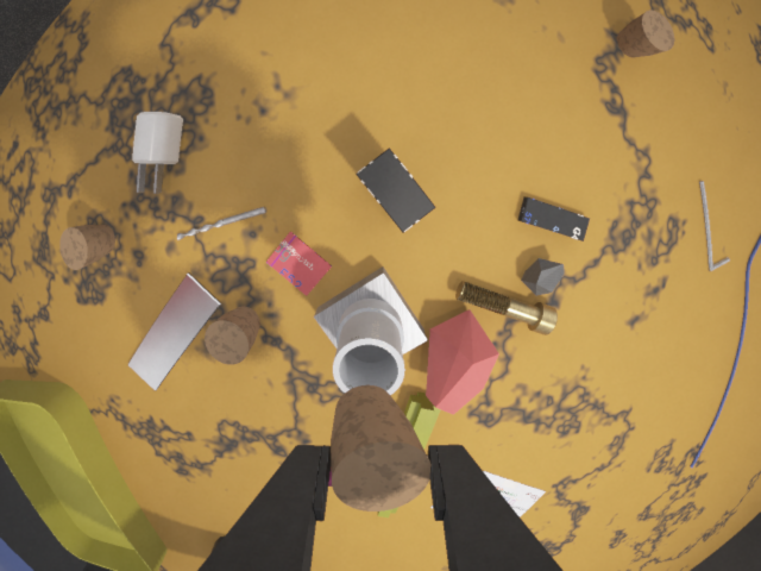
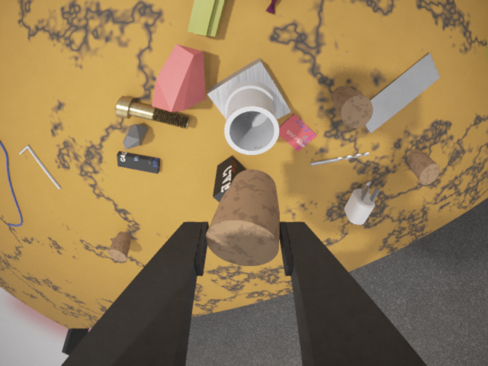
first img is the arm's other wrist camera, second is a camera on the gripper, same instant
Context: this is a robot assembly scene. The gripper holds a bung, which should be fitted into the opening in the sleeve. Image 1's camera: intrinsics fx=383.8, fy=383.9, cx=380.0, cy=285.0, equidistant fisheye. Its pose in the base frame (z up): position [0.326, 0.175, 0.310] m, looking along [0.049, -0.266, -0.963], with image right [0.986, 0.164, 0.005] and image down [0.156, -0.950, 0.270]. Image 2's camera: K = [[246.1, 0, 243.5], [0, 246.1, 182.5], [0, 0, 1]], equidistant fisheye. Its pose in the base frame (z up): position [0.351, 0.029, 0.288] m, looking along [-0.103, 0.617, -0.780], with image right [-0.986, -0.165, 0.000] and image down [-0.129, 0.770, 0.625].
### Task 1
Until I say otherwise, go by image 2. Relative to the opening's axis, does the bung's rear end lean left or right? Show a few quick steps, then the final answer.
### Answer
Leading end at [254, 187]
30 mm back along its center line: [243, 237]
If it were straight, that would be at [256, 238]
The difference has a component of 13.1 px left
At about 2.66 px/mm, that's 13.1 / 2.66 = 4.9 mm
Its rear end leans asin(4.9 / 30) = 9° that way, so its leading end points right
Answer: Left
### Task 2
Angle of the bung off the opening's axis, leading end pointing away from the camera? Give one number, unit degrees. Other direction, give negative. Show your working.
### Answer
If it were straight, the bung would be seen about 40° from end-on
It's seen about 40° from end-on
Its rear end leans 40 - 40 = 0°
Answer: 0
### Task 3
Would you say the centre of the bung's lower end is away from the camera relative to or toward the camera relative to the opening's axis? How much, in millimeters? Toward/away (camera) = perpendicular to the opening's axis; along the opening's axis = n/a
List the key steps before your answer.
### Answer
Image 2: leading end at [254, 187], opening at [251, 131]
Image 1: leading end at [365, 410], opening at [368, 371]
Let g be the gap along the axis, d the offset away from image 2's camera, and s the offset to the right in image 2
s ≈ -0.4 mm
In image 2 it looks 25.7 mm out along the axis: 0.45 g + 0.89 d = 25.7
In image 1 it looks 13.6 mm out along the axis: 0.48 g - 0.87 d + 0.11 s = 13.6
Solving: g = 42.1 mm, d = 7.6 mm
Answer: Away, 7.6 mm
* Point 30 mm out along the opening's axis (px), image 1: [366, 408]
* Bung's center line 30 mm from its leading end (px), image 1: [380, 469]
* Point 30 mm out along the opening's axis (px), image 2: [253, 159]
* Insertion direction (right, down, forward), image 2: [0.00, -0.63, 0.78]
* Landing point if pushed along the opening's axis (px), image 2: [251, 142]
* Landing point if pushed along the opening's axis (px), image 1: [368, 356]
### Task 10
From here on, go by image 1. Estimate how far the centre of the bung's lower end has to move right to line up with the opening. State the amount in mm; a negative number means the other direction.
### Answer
0.6
